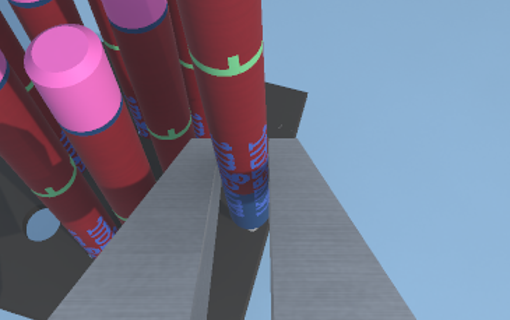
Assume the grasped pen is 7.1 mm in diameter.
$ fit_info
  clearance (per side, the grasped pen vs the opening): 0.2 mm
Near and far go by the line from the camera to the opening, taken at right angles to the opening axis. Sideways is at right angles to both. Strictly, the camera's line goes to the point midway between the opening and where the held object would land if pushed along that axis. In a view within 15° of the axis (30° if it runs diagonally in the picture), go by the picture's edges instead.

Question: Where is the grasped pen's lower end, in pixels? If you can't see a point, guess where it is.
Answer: (253, 230)

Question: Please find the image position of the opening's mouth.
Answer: (41, 222)

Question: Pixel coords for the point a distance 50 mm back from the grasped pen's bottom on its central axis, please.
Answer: (237, 125)

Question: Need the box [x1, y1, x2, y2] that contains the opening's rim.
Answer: [22, 204, 60, 240]

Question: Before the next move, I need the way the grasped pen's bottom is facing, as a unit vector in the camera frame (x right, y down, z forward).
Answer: [0.03, 0.49, 0.87]

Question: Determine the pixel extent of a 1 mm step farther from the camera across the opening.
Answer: 4.6

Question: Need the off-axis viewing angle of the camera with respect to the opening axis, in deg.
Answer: 26°

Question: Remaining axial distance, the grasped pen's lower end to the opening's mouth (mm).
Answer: 2 mm

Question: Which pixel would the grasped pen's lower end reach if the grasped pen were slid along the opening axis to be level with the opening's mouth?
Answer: (253, 233)

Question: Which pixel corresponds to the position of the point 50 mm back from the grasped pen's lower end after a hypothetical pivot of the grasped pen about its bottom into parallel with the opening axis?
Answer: (248, 108)

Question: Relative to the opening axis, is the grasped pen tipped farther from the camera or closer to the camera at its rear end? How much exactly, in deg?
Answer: closer, 1°

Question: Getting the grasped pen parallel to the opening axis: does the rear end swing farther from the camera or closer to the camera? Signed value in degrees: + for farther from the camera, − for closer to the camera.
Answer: 1

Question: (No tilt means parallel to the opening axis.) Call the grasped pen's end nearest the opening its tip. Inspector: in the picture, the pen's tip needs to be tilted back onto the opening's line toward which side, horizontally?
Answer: Left

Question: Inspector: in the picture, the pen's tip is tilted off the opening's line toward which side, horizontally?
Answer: Right

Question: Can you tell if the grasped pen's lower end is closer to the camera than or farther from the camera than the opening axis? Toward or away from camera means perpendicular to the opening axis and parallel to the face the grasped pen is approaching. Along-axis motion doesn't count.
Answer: closer

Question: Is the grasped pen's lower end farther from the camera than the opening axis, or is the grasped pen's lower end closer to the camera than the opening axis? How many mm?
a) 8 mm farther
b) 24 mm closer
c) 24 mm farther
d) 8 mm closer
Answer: b
